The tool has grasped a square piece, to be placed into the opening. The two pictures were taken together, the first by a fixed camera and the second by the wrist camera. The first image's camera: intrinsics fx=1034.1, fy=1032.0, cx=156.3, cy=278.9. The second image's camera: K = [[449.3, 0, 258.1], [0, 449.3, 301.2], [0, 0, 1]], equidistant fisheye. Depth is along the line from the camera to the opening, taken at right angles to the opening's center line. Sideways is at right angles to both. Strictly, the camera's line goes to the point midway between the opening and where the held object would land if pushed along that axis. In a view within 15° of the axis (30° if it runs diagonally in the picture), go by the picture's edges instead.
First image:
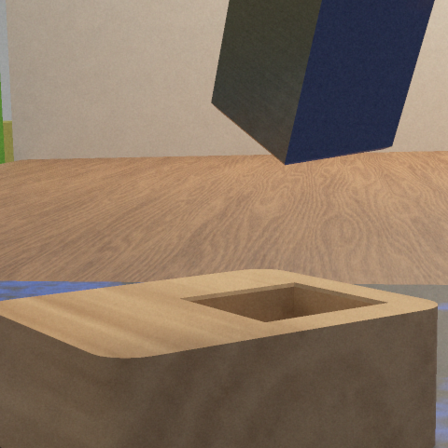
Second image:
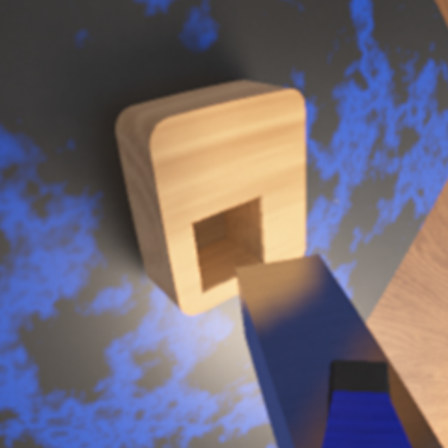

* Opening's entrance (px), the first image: [281, 300]
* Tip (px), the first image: [299, 129]
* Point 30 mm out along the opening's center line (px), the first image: [280, 145]
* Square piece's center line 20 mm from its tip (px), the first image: [323, 25]
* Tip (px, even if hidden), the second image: [279, 294]
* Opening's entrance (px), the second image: [231, 244]
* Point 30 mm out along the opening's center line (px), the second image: [287, 282]
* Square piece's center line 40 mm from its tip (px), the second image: [321, 388]
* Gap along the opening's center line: 33.1 mm
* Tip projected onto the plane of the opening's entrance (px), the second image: [217, 250]
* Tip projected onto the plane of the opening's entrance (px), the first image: [300, 305]
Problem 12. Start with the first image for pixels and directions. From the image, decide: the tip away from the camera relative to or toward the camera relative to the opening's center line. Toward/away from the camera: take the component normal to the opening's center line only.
Toward
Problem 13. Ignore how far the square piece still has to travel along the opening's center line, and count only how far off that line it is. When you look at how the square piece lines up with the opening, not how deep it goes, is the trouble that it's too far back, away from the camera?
No
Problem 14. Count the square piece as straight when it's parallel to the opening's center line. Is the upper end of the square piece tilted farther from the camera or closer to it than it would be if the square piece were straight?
closer
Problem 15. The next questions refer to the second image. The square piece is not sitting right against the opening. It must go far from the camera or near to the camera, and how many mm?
Far from the camera, by 3.8 mm.
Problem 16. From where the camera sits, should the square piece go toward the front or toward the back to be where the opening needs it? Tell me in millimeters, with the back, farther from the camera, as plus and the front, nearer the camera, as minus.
+3.8 mm
